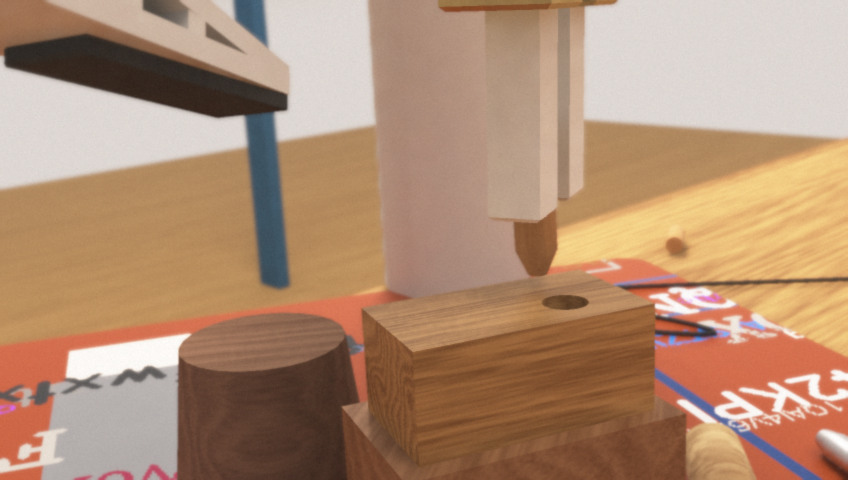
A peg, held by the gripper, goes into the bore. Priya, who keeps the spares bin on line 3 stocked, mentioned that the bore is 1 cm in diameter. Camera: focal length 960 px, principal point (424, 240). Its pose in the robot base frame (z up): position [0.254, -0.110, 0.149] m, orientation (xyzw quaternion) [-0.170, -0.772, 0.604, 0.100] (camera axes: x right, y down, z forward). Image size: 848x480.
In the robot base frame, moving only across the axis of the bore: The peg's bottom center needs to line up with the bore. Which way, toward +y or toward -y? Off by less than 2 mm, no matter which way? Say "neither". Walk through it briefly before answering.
Move to the right ≈ 5.8 mm, along [-0.87, 0.49, 0.00]
Move further from the camera ≈ -12.6 mm, along [-0.49, -0.87, 0.00]
y: 5.8 × 0.49 + -12.6 × -0.87 = 13.8 mm
=> +y
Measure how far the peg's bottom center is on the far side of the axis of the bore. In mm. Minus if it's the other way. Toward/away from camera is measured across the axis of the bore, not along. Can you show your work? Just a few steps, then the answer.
Bottom at (537, 273), bore at (565, 302)
Gap along the axis ≈ 2.7 mm
Pushed straight in, it lands at (537, 284)
Its miss has a component of 17.7 px further from the camera
Scale that way ≈ 1.41 px/mm
Offset = 17.7 / 1.41 = 12.6 mm
=> +12.6
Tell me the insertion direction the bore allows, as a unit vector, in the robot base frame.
[0.00, 0.00, -1.00]
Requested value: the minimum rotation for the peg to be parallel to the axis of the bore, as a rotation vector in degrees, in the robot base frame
[0, -2, 0]
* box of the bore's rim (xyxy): [541, 294, 588, 309]
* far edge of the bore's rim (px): (564, 294)
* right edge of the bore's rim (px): (588, 301)
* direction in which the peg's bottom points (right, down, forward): [0.08, 0.96, 0.27]
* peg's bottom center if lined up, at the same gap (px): (564, 290)
